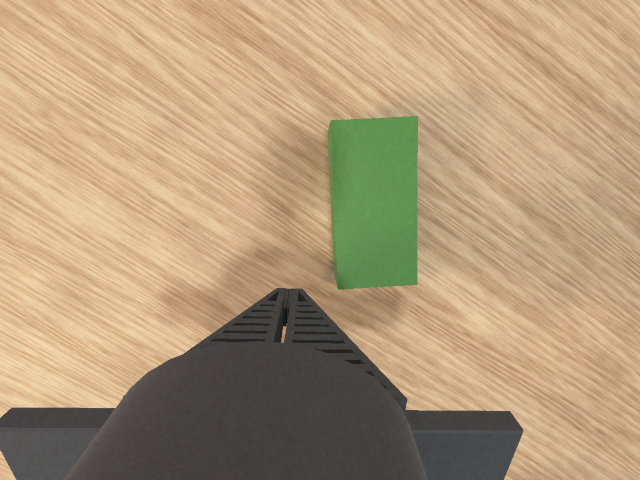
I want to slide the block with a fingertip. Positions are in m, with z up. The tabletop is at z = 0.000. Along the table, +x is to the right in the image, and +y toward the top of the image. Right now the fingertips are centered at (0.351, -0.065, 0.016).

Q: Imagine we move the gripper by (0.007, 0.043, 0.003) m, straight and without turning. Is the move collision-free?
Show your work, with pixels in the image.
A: Path of the gripper's tip: (289, 297) to (303, 207)
Height above the table: 0.016 m to 0.019 m
Nothing is in the way.
Answer: Yes.

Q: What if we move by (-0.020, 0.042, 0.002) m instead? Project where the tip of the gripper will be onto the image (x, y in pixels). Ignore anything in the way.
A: (244, 209)
